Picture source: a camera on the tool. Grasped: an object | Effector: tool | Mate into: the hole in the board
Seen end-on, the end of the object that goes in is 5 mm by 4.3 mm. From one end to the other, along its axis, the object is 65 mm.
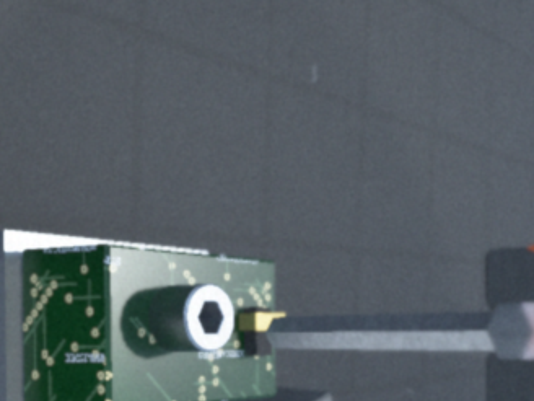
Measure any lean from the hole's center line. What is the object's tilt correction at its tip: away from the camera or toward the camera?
The tip needs 17° toward the camera.
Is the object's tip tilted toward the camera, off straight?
No.
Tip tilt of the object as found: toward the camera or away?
As found, the tip is tilted 17° away from the camera.
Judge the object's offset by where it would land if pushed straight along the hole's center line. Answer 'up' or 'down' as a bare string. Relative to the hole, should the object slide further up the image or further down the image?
up
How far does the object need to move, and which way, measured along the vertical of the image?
2.3 mm toward the top
